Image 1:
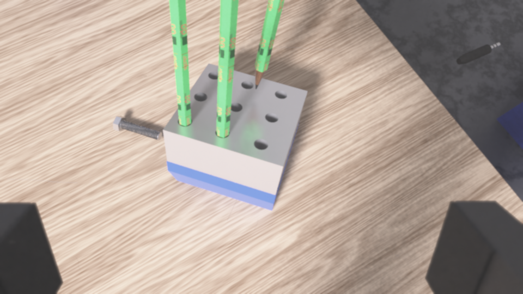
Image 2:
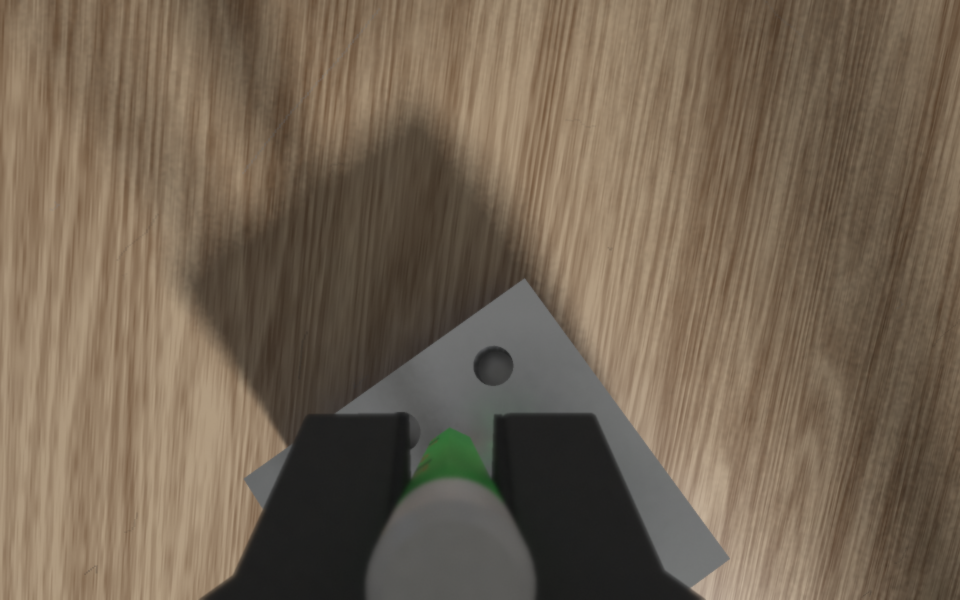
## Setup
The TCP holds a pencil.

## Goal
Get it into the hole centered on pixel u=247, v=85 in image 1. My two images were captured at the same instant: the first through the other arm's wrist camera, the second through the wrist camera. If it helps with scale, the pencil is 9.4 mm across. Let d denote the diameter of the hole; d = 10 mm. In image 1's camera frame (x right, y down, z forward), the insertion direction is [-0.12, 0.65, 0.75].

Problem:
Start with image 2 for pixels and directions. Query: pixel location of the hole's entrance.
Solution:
[400, 432]
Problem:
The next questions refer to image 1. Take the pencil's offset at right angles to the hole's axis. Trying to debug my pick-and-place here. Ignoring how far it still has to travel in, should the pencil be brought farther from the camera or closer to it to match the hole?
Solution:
Farther
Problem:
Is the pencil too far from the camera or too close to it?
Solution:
Too close to the camera, by 12 mm.
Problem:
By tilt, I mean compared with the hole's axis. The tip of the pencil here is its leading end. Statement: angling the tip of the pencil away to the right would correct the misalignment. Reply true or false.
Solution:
true
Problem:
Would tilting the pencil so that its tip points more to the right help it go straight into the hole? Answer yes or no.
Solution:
yes
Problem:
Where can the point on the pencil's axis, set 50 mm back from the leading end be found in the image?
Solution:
[268, 34]
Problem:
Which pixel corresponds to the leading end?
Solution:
[256, 88]
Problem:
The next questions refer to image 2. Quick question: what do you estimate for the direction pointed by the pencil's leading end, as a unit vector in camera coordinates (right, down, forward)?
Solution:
[-0.04, 0.14, 0.99]
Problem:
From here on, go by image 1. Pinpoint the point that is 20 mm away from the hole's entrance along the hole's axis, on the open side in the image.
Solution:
[249, 64]
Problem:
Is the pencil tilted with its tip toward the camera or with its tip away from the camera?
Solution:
It's tilted 4° with its tip away from the camera.
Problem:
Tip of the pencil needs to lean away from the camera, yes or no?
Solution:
No
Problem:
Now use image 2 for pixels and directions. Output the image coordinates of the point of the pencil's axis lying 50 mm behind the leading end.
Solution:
[451, 461]
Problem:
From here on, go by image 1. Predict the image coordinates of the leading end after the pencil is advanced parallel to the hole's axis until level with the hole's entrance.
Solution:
[255, 95]
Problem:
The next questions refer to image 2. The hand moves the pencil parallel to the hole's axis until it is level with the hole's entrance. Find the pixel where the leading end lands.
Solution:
[454, 442]
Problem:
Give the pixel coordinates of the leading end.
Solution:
[451, 444]
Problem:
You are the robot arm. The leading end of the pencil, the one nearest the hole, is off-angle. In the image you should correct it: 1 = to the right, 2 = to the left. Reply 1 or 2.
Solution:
1
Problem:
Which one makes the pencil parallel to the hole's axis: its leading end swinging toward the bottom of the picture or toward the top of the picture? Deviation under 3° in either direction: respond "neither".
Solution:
neither
